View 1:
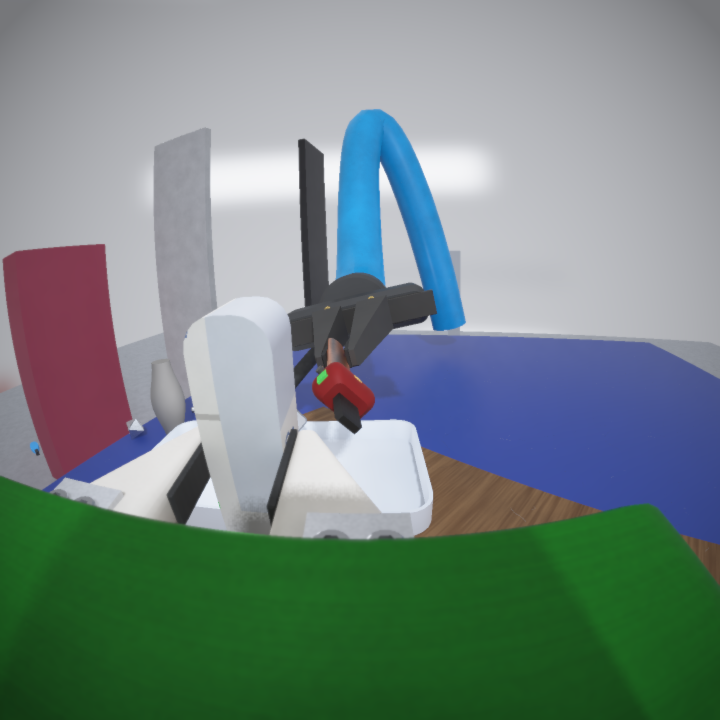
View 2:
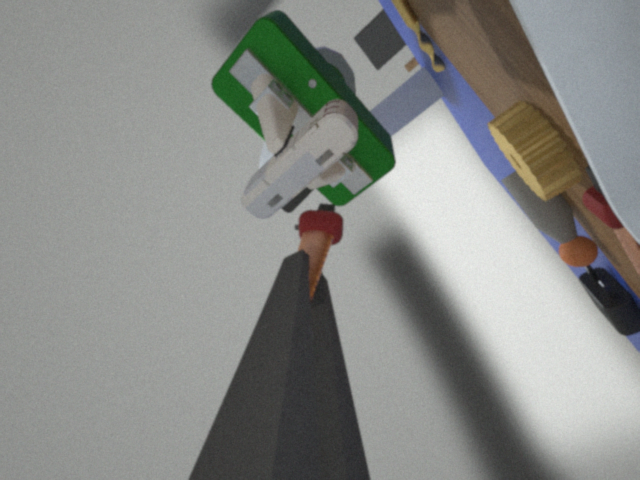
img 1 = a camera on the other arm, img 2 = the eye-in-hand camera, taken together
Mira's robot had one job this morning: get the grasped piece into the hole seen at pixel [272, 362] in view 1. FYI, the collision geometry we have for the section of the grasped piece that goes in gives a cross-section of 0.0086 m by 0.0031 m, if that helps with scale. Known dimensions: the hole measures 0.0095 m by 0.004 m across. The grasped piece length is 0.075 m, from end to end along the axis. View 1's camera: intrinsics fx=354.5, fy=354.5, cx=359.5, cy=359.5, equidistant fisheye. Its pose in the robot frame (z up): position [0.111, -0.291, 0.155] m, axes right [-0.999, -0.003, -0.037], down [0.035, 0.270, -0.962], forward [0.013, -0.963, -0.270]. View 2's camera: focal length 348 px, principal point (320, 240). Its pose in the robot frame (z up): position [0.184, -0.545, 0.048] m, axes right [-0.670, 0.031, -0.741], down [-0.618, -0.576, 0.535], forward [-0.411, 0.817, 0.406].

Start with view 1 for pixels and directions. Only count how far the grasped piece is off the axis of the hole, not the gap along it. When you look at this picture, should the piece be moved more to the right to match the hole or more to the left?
left
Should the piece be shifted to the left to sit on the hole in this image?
Yes
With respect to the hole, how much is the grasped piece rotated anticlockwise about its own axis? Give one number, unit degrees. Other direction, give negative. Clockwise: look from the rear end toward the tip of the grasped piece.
-44.5
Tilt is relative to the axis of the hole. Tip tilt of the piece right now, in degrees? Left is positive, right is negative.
-6.3°
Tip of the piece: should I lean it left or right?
Left.
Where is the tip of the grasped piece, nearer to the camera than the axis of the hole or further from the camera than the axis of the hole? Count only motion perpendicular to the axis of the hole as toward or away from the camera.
Further
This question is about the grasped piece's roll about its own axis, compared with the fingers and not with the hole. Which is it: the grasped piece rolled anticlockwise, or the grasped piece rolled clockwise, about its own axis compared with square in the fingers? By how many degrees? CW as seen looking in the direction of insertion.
30.8° clockwise
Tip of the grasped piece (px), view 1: (349, 425)
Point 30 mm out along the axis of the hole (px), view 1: (292, 331)
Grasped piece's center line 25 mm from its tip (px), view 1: (343, 389)
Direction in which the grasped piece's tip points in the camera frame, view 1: [0.11, 0.35, -0.93]
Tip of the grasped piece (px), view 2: (327, 205)
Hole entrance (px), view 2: (274, 200)
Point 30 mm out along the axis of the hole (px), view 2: (262, 234)
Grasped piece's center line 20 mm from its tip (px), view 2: (321, 225)
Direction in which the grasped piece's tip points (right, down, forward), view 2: [0.17, -0.55, 0.82]
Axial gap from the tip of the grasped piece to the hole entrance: 2.6 mm
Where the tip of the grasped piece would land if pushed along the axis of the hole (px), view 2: (328, 203)
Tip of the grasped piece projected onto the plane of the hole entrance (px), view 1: (348, 429)
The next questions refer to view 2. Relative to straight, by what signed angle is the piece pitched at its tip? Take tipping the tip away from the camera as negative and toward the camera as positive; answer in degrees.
-3.2°
